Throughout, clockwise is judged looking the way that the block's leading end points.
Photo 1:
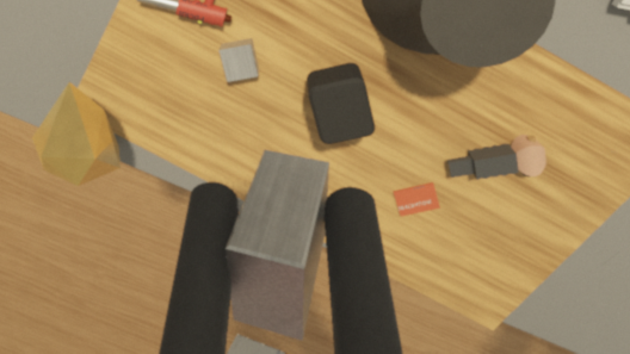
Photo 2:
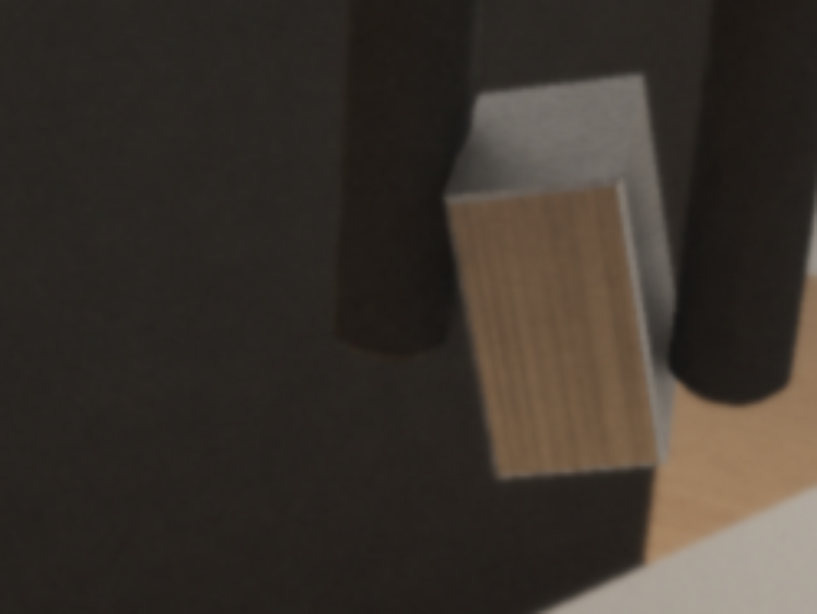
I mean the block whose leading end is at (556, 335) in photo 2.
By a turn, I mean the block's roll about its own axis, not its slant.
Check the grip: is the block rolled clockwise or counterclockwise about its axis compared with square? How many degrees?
14° clockwise
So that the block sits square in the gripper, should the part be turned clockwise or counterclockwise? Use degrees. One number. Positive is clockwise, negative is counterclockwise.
-14
